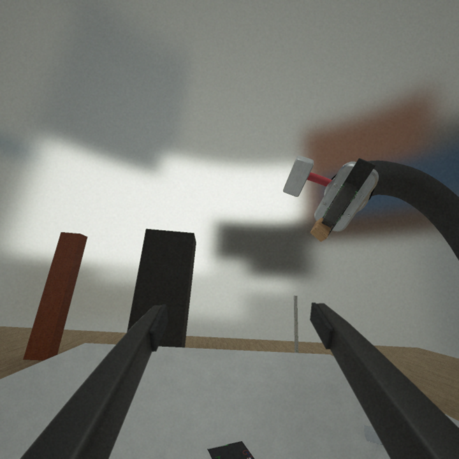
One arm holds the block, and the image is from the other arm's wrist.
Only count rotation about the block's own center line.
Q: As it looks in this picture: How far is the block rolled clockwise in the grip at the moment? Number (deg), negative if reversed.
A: 18

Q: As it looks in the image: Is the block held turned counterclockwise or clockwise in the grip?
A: Clockwise
